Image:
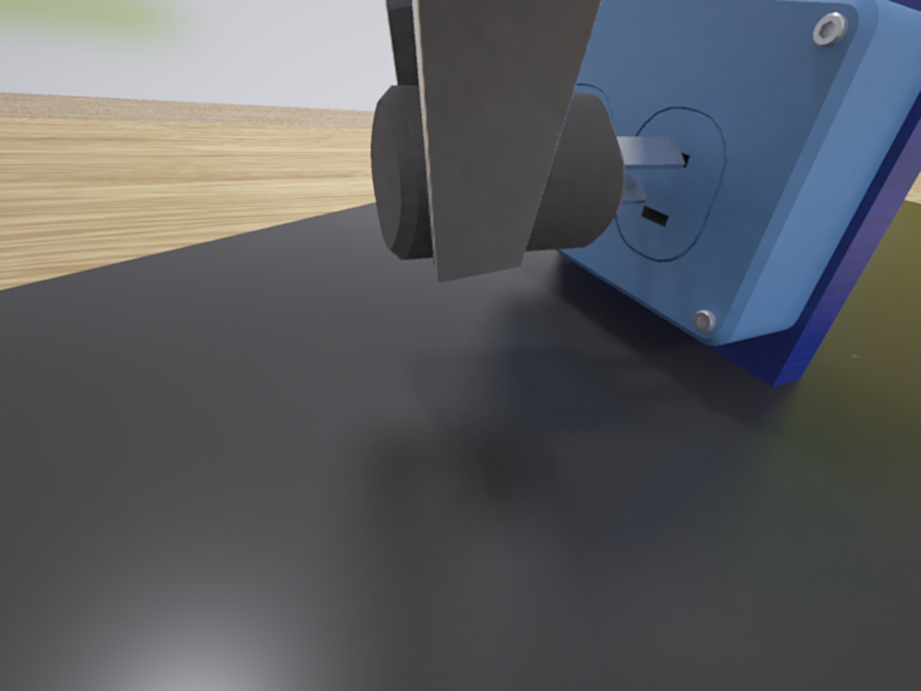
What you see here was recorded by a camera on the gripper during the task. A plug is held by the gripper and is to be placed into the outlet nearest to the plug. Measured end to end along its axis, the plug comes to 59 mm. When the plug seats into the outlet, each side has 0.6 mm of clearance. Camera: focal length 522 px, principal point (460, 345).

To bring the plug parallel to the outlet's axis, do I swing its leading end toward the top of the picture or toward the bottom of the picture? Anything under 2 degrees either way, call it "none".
none

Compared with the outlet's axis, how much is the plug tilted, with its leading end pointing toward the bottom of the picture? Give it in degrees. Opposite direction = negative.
-1

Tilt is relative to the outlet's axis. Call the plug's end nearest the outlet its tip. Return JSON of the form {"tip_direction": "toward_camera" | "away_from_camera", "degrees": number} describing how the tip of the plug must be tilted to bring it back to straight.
{"tip_direction": "away_from_camera", "degrees": 10}
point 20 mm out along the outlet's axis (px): (595, 188)
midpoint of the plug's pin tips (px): (659, 172)
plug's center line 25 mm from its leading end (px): (554, 173)
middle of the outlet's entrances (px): (664, 187)
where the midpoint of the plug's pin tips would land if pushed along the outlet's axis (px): (668, 172)

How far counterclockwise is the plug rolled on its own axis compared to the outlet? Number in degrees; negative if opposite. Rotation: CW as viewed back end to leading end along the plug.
-40

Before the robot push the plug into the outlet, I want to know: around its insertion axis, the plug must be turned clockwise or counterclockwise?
Counterclockwise

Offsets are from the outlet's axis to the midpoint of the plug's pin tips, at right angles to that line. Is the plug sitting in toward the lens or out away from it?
in

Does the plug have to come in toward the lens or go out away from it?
out
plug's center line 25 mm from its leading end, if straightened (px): (568, 170)

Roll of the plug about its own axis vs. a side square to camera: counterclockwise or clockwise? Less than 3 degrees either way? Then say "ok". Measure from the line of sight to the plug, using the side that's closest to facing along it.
counterclockwise
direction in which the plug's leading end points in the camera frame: [0.94, -0.12, 0.31]
